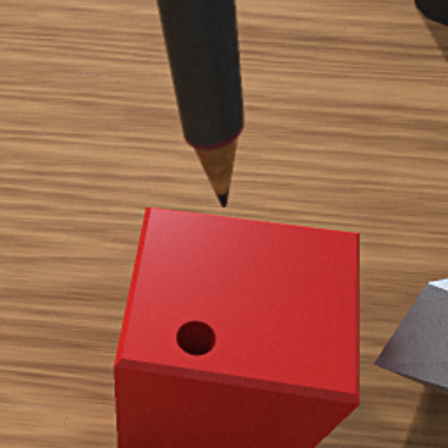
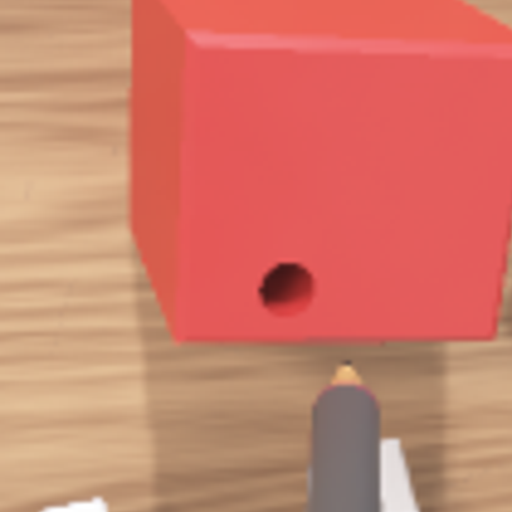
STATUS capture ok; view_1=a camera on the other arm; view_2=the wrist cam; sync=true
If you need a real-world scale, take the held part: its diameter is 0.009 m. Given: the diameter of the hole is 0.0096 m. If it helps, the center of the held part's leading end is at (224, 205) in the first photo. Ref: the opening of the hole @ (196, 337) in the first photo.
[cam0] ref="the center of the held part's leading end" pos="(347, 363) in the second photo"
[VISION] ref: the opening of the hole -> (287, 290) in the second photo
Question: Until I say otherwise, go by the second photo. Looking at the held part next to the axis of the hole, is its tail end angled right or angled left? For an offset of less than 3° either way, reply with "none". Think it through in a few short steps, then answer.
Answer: Leading end at (347, 363)
30 mm back along its center line: (344, 459)
If it were straight, that would be at (405, 455)
The difference has a component of 58.8 px left
At about 7.72 px/mm, that's 58.8 / 7.72 = 7.6 mm
Its tail end leans asin(7.6 / 30) = 15° that way, so its leading end points right
Final answer: Left

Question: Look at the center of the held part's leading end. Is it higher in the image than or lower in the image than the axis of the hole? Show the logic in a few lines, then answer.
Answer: Leading end at (347, 363), hole at (287, 290)
Gap along the axis ≈ 40.8 mm
Pushed straight in, it lands at (287, 268)
Its miss has a component of 21.4 px toward the top of the picture
Scale that way ≈ 5.79 px/mm
Offset = 21.4 / 5.79 = 3.7 mm
Final answer: Higher

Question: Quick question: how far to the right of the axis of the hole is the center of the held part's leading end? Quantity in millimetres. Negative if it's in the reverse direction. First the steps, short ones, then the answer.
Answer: Leading end at (347, 363), hole at (287, 290)
Gap along the axis ≈ 40.8 mm
Pushed straight in, it lands at (287, 268)
Its miss has a component of 0.3 px left
Scale that way ≈ 5.87 px/mm
Offset = 0.3 / 5.87 = 0.1 mm
Final answer: -0.1
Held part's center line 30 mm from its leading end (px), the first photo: (201, 39)
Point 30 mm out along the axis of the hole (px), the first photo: (214, 260)
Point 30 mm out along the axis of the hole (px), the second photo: (329, 358)
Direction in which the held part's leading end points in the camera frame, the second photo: [0.04, -0.55, 0.84]
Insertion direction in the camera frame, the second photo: [-0.22, -0.53, 0.82]
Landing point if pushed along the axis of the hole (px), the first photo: (196, 324)

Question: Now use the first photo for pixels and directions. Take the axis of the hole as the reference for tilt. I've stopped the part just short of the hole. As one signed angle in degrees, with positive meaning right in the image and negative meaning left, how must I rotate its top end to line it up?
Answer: 14°

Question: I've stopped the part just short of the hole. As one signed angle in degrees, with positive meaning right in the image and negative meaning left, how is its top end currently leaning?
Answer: -14°
